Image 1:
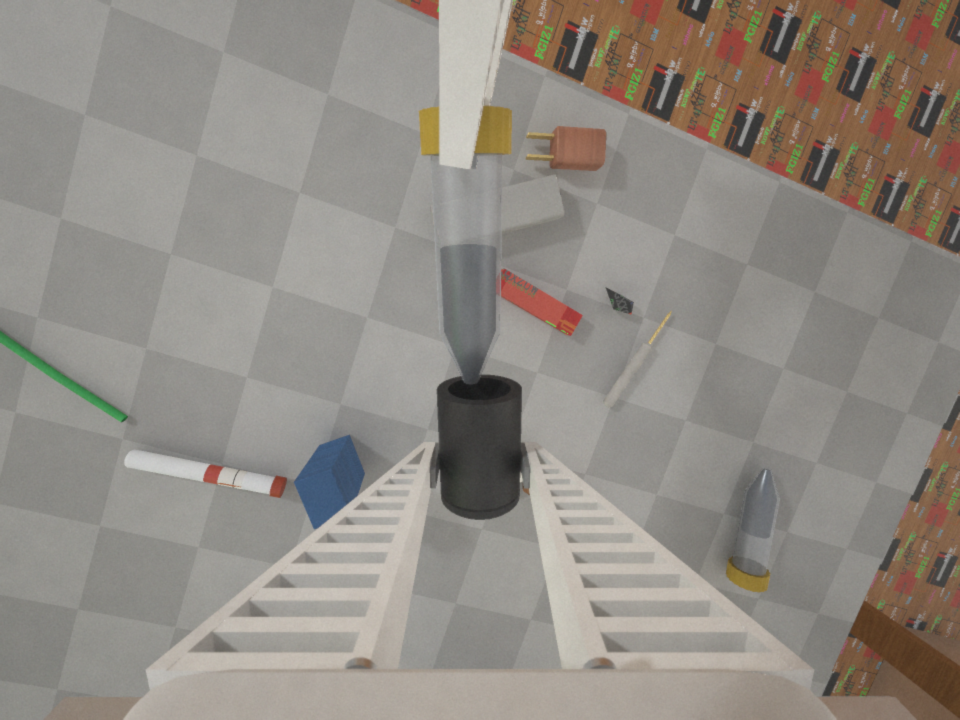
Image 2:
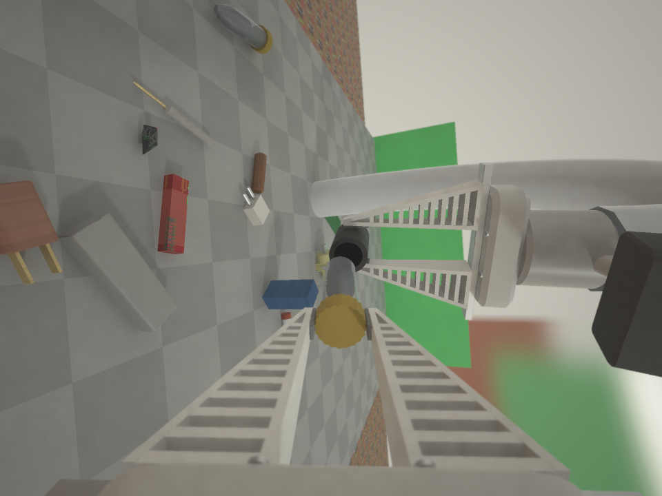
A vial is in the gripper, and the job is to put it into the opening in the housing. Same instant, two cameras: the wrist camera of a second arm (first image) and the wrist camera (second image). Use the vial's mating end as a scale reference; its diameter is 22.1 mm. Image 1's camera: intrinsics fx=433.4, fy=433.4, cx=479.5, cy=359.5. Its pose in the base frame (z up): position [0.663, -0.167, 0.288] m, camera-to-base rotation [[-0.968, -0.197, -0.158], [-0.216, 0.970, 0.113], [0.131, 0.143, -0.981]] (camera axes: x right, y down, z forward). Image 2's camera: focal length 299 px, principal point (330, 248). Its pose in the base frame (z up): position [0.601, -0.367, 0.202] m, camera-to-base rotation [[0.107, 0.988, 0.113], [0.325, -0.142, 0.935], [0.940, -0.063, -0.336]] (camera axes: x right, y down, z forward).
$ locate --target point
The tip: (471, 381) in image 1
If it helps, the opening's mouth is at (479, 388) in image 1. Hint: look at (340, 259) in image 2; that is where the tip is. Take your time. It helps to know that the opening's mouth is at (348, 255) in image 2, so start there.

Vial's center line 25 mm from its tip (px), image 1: (469, 318)
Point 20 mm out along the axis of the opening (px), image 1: (478, 335)
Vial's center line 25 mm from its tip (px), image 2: (340, 273)
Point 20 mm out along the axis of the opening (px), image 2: (345, 266)
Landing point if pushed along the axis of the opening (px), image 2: (340, 259)
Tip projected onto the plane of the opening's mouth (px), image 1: (471, 382)
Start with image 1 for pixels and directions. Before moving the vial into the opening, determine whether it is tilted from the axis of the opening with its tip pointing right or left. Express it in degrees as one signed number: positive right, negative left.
0
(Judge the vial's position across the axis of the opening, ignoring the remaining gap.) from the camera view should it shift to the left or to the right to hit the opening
to the right
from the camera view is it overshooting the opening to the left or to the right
to the left
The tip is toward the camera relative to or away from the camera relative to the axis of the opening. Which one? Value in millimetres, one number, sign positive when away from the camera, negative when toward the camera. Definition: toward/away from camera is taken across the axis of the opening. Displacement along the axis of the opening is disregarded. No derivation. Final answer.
7
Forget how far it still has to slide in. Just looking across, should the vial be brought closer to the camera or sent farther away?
closer
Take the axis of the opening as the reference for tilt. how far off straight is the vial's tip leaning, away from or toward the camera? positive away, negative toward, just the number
+7°
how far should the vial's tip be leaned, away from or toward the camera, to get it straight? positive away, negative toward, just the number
-7°
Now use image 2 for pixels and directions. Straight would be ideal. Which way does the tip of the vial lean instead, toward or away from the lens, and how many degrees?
Away from the lens, 2°
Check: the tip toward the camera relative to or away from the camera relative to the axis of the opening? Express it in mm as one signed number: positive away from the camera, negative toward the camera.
5
